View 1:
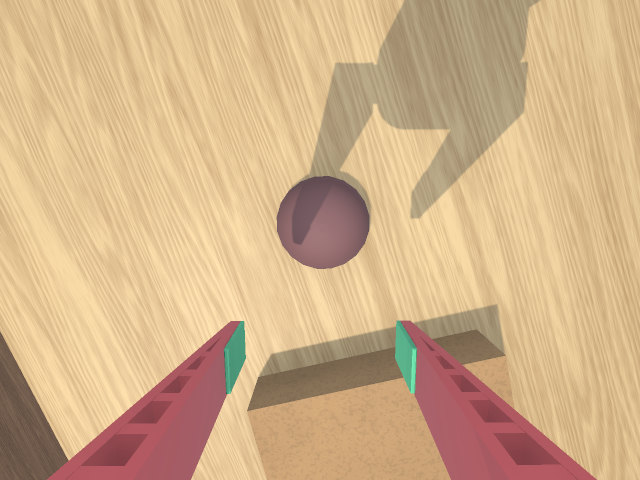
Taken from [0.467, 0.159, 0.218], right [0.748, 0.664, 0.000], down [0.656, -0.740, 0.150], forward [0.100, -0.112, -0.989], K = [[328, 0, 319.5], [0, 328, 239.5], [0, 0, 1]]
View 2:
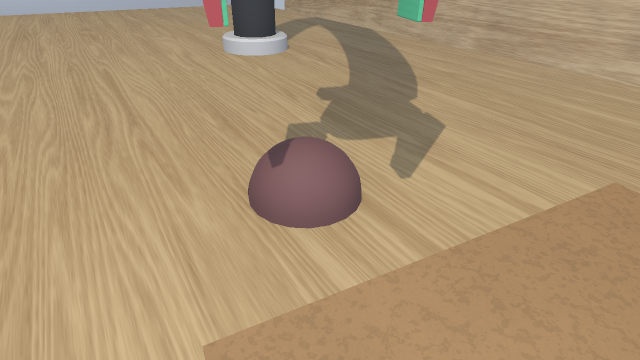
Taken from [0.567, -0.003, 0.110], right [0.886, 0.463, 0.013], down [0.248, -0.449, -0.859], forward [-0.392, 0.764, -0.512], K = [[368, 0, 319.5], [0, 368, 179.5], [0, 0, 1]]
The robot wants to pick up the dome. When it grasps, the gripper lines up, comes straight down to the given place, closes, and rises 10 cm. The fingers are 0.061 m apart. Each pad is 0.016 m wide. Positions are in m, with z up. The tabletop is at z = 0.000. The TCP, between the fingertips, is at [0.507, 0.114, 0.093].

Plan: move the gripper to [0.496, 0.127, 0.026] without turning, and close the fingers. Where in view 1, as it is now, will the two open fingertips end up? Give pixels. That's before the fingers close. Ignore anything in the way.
[270, 264] and [371, 263]

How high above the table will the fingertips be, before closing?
0.026 m

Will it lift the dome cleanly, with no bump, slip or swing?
No.
